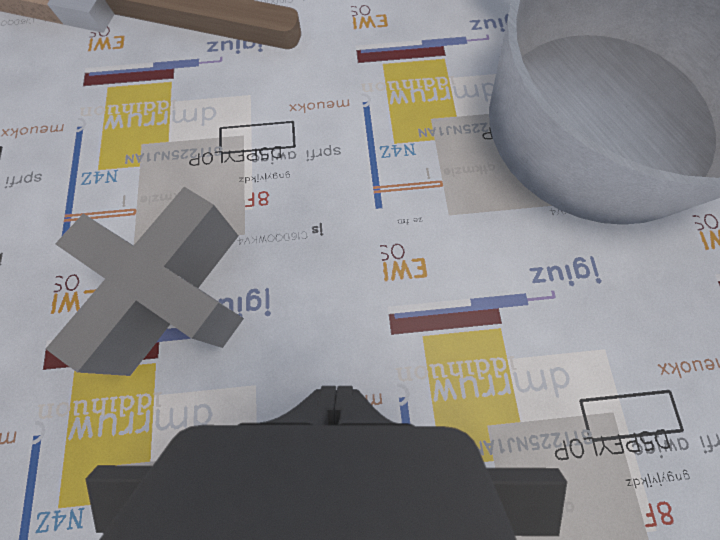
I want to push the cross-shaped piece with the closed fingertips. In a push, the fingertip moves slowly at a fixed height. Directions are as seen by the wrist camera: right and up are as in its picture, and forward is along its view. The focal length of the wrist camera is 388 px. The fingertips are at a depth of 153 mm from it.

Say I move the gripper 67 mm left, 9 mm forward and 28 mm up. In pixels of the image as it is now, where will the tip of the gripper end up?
(178, 331)

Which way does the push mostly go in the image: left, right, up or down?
left

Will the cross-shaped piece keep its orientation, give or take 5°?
No.
